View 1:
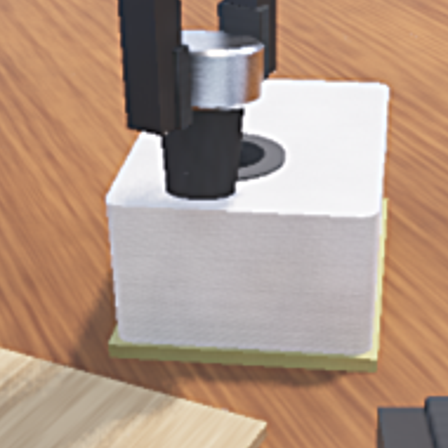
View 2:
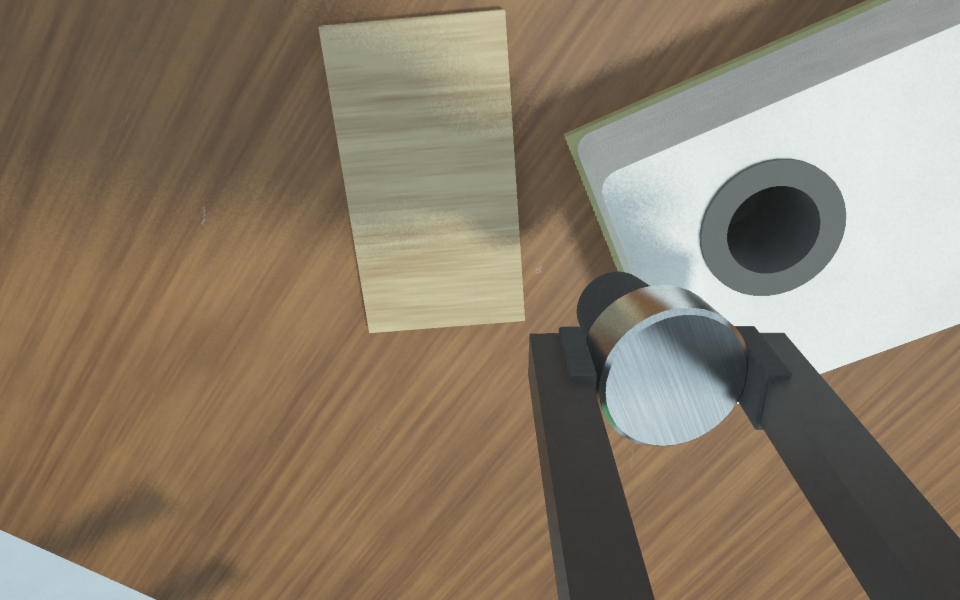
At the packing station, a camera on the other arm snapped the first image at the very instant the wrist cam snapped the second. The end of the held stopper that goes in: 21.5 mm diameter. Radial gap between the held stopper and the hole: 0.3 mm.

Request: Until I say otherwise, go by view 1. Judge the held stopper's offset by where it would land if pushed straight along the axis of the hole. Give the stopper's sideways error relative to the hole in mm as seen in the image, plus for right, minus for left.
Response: -8 mm

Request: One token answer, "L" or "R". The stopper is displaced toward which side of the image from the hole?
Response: L

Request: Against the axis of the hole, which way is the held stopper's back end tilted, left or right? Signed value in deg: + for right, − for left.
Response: 3

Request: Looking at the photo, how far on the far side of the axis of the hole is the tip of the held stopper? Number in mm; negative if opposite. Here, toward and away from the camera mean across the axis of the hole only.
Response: -41

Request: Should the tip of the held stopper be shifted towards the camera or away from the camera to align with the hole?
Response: Away

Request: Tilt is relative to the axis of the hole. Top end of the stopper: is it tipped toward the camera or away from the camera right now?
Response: away
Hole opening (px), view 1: (227, 153)
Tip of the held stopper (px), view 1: (200, 190)
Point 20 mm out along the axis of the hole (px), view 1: (225, 87)
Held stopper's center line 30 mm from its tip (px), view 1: (201, 71)
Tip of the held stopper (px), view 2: (613, 307)
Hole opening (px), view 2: (773, 230)
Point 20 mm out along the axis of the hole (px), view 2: (809, 261)
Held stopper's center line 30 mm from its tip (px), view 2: (661, 364)
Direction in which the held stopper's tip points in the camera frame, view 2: [-0.15, -0.37, 0.92]
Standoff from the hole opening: 8 mm
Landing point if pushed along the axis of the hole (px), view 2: (608, 294)
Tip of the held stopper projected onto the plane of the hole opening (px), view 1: (202, 217)
